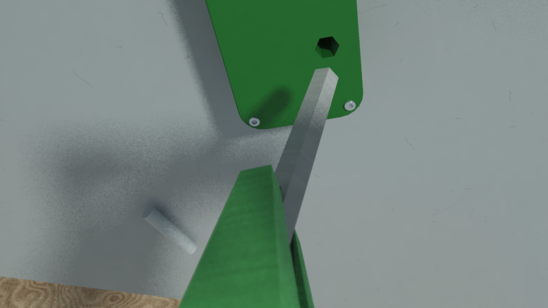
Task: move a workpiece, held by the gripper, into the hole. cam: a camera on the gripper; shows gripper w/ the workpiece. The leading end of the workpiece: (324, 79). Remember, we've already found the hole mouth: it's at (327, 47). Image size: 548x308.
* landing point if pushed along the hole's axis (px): (317, 45)
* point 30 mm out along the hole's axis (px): (337, 90)
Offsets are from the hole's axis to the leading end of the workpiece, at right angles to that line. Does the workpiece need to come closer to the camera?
No.
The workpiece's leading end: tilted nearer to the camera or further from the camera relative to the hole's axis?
further
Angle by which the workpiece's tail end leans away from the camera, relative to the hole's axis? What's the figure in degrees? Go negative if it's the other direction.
-5
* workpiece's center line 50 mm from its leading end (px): (287, 188)
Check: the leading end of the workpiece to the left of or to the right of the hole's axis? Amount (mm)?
left, 3.0 mm
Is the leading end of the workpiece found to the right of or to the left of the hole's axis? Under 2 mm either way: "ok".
left
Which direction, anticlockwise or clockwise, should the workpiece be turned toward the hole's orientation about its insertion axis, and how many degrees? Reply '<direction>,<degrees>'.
clockwise,4
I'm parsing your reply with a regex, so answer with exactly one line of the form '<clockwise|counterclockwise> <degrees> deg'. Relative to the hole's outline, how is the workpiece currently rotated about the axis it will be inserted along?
counterclockwise 4 deg
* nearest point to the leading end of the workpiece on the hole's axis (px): (335, 81)
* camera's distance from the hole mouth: 15.1 cm
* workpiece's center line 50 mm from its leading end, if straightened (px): (348, 195)
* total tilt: 15 deg
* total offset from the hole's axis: 3.4 mm
